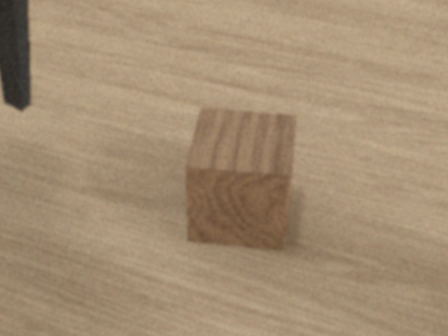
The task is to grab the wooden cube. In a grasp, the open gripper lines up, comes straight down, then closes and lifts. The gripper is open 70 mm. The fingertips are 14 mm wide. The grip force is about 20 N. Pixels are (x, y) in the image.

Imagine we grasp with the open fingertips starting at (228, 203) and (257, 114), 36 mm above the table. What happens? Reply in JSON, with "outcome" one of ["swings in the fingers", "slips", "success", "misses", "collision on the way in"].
{"outcome": "success"}
